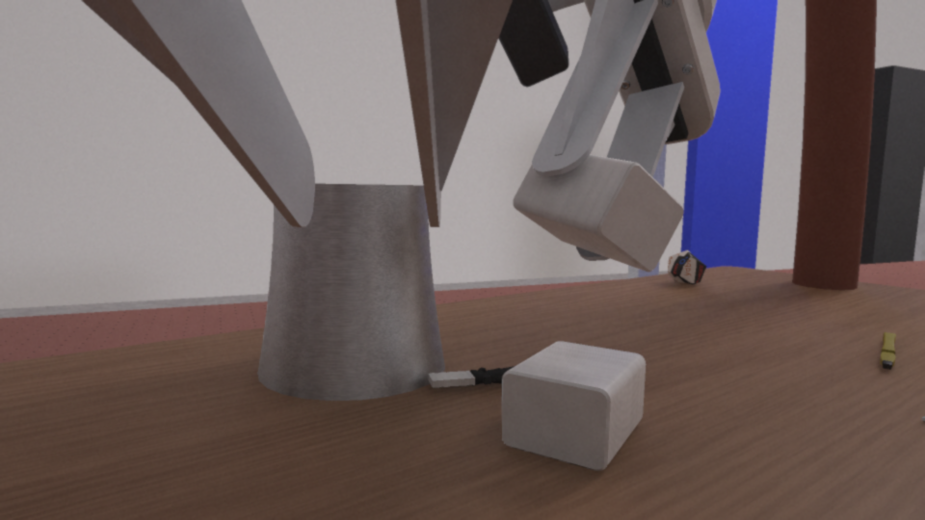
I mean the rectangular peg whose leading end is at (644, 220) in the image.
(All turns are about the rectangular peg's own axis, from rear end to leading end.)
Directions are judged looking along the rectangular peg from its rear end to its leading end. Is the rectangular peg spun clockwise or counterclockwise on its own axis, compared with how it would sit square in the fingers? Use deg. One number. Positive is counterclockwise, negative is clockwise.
-21
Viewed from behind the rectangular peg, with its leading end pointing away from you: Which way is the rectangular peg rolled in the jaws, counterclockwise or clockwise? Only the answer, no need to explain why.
Clockwise
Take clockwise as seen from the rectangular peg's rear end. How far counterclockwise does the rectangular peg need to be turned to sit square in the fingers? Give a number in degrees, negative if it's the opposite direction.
21
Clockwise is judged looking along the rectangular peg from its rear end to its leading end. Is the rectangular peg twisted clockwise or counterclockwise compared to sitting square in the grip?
Clockwise
